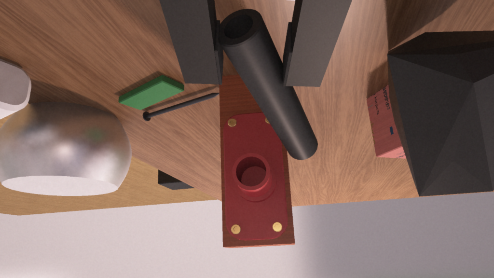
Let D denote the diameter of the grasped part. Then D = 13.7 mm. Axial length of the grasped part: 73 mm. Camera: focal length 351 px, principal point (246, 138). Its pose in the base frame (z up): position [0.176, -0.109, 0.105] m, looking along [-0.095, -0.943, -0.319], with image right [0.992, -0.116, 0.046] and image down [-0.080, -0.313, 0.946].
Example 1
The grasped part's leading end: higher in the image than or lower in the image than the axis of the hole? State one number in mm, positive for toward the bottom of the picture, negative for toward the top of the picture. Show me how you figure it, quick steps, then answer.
Tip at (302, 145), hole at (251, 171)
Gap along the axis ≈ 6.1 mm
Pushed straight in, it lands at (301, 149)
Its miss has a component of 20.1 px toward the top of the picture
Scale that way ≈ 2.11 px/mm
Offset = 20.1 / 2.11 = 9.5 mm
Final answer: -9.5
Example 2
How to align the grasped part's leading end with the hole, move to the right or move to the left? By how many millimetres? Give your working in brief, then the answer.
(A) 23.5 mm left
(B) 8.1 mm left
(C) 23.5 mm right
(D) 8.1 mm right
Tip at (302, 145), hole at (251, 171)
Gap along the axis ≈ 6.1 mm
Pushed straight in, it lands at (301, 149)
Its miss has a component of 51.5 px to the right
Scale that way ≈ 2.19 px/mm
Offset = 51.5 / 2.19 = 23.5 mm
Final answer: A
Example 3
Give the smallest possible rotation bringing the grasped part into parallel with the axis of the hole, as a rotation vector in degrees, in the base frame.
[11, 0, -15]
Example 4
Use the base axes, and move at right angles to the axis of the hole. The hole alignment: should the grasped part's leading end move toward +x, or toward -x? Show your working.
Move to the right ≈ -23.5 mm, along [1.00, 0.00, 0.05]
Move toward the bottom of the picture ≈ 9.5 mm, along [-0.05, 0.00, 1.00]
x: -23.5 × 1.0 + 9.5 × -0.05 = -24.0 mm
Final answer: -x
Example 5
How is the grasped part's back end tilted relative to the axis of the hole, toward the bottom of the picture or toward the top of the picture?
Up
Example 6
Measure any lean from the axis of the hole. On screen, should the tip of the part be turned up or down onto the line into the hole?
up
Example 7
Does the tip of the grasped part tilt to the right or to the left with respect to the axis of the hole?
Right
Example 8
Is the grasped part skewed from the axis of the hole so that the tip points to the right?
Yes
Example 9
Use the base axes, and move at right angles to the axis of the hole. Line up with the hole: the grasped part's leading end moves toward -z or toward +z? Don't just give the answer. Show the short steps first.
Move to the right ≈ -23.5 mm, along [1.00, 0.00, 0.05]
Move toward the bottom of the picture ≈ 9.5 mm, along [-0.05, 0.00, 1.00]
z: -23.5 × 0.05 + 9.5 × 1.0 = 8.3 mm
Final answer: +z
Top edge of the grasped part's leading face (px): (302, 132)
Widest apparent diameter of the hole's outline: 30 px
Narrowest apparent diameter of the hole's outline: 29 px
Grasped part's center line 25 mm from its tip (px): (286, 117)
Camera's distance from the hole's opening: 16.1 cm
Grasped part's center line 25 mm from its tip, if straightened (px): (304, 126)
